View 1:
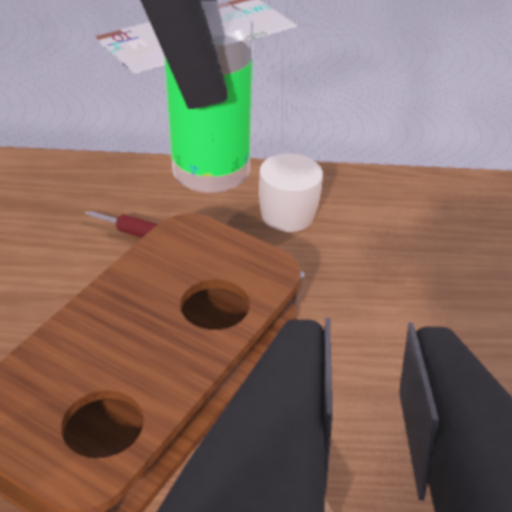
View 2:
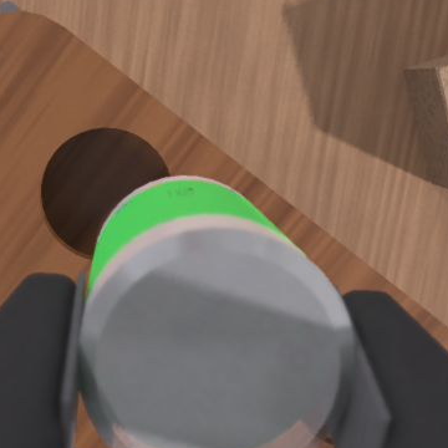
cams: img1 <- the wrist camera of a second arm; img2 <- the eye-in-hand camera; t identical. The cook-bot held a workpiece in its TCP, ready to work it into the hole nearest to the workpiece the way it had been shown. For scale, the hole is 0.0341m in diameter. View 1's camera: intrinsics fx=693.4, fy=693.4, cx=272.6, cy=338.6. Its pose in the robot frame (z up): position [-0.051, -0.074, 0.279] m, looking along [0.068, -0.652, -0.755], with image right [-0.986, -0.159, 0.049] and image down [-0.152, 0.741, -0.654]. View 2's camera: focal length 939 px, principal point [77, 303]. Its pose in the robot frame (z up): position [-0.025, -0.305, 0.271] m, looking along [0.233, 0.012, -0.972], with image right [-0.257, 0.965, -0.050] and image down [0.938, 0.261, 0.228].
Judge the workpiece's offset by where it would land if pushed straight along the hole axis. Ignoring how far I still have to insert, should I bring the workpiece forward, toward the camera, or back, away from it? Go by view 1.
I should bring it back.
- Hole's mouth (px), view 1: [215, 304]
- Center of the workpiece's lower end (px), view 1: [211, 172]
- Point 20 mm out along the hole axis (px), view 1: [214, 274]
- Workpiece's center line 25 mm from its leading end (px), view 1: [209, 113]
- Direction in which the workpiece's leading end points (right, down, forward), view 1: [-0.05, 0.65, 0.76]
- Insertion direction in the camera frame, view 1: [-0.05, 0.65, 0.76]
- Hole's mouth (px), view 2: [105, 195]
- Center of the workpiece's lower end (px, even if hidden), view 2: [182, 263]
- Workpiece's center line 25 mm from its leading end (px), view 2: [193, 297]
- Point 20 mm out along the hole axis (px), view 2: [104, 205]
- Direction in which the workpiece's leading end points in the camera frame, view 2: [0.05, -0.23, 0.97]
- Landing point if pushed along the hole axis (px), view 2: [162, 199]
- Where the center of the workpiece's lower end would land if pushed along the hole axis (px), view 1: [214, 325]

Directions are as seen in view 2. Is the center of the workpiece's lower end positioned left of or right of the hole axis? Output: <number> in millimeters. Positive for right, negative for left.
14.3

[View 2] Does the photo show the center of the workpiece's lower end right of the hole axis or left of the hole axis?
Right
